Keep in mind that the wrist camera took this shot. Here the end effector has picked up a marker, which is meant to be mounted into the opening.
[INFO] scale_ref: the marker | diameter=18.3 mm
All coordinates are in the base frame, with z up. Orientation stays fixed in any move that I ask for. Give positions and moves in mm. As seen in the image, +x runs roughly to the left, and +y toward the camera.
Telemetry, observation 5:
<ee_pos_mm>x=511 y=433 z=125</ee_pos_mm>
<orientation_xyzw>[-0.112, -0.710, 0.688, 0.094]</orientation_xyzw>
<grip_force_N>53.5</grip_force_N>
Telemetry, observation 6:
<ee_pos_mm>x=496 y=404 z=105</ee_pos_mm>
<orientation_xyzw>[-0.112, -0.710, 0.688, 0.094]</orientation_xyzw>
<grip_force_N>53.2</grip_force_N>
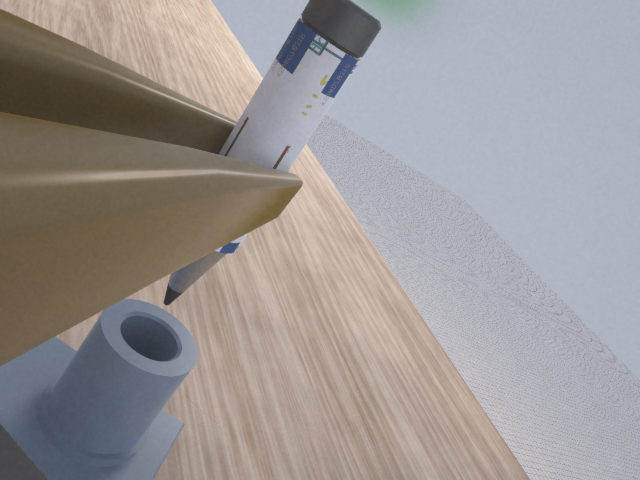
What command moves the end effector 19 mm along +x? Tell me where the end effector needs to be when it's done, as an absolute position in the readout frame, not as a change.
x=515 y=404 z=105
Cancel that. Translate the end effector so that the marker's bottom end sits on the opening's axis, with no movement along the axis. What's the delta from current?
x=-2 y=1 z=0
